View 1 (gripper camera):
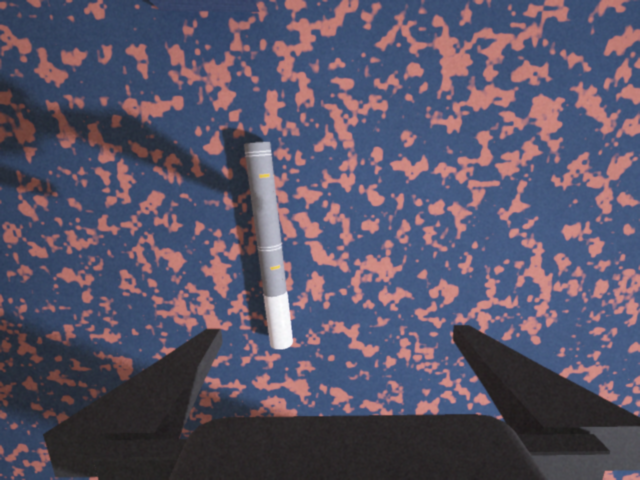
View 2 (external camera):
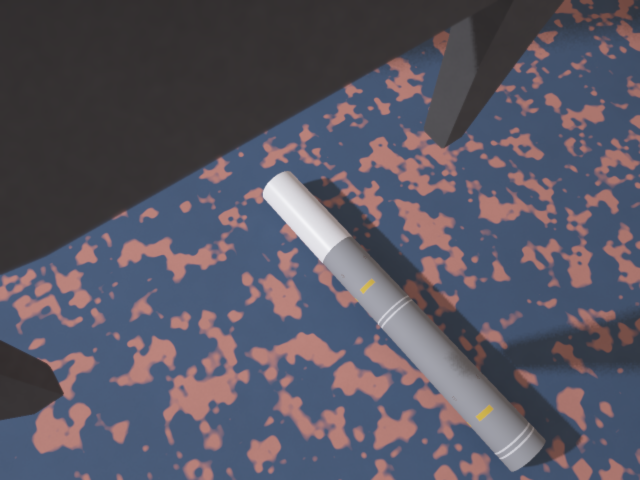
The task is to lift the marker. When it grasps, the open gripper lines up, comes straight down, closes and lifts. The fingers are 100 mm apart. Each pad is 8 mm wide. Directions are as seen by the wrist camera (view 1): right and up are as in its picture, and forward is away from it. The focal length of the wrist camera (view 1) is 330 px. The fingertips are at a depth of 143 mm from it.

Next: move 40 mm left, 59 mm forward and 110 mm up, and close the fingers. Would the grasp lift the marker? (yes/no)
no

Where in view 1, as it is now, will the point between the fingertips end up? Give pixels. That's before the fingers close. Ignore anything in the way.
(267, 126)

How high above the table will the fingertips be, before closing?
7 mm

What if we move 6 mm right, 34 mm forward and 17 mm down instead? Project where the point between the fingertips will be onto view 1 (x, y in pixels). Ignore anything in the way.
(345, 347)

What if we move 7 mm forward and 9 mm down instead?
(336, 349)

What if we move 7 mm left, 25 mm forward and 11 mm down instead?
(321, 341)

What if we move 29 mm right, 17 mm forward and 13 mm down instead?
(395, 350)
